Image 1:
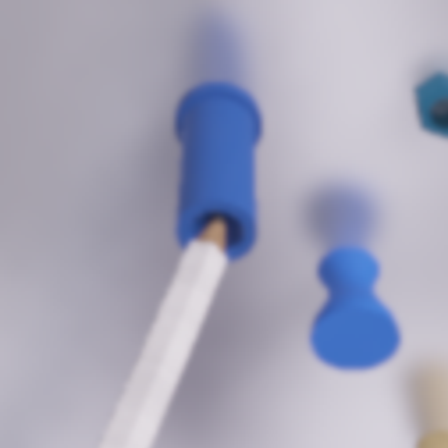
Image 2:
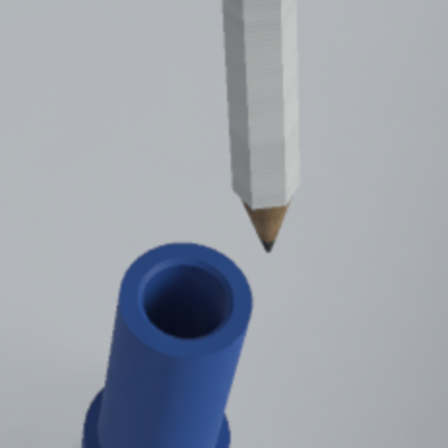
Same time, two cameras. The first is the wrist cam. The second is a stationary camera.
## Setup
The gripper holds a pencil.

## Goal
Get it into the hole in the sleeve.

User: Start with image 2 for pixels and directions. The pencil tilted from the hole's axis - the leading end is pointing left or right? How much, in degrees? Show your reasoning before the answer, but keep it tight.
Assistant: Leading end at [268, 250]
30 mm back along its center line: [261, 62]
If it were straight, that would be at [308, 105]
The difference has a component of 55.9 px left
At about 9.43 px/mm, that's 55.9 / 9.43 = 5.9 mm
Its back end leans asin(5.9 / 30) = 11° that way, so its leading end points right
So: right, 11 degrees
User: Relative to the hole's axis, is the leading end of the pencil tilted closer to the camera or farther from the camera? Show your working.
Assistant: If it were straight, the pencil would be seen about 32° from end-on
It's seen about 43° from end-on
Its back end leans 43 - 32 = 11° farther from the camera, so its leading end points closer to the camera
So: closer
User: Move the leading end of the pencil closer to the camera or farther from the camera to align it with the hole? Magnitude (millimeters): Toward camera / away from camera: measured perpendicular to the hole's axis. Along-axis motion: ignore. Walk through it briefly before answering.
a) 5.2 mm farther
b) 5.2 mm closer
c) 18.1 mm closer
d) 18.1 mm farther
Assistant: Image 2: leading end at [268, 250], hole at [185, 298]
Image 1: leading end at [221, 217], hole at [216, 233]
Let g be the gap along the axis, d the offset away from image 2's camera, and s the offset to the right in image 2
s ≈ 8.2 mm
In image 2 it looks 7.7 mm out along the axis: 0.51 g + 0.86 d - 0.03 s = 7.7
In image 1 it looks -2.9 mm out along the axis: 0.65 g - 0.46 d - 0.61 s = -2.9
Solving: g = 6.9 mm, d = 5.2 mm
So: b
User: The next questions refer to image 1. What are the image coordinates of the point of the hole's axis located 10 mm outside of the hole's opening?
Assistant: [215, 267]
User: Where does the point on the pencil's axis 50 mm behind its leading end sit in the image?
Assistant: [129, 432]
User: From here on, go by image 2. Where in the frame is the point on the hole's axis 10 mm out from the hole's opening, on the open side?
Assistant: [194, 257]
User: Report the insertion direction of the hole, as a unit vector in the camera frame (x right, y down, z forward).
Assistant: [0.03, 0.46, 0.89]
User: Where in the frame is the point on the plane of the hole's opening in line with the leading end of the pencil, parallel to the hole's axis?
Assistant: [260, 279]
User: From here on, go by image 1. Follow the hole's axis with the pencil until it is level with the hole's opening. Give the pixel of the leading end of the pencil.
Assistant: [222, 195]
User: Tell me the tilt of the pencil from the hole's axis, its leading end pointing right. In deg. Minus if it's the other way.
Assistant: 15
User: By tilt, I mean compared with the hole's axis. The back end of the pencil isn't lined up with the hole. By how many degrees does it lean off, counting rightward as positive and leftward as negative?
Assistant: -15°
